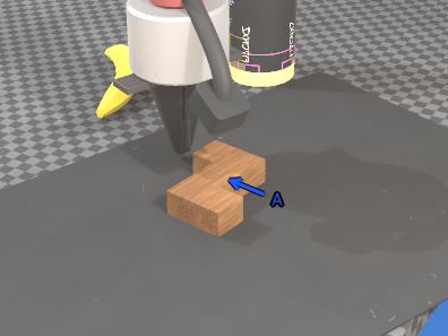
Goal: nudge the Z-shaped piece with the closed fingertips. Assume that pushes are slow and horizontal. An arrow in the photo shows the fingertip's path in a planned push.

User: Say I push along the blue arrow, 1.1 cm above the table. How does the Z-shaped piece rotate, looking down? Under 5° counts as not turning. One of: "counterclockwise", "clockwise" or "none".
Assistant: counterclockwise
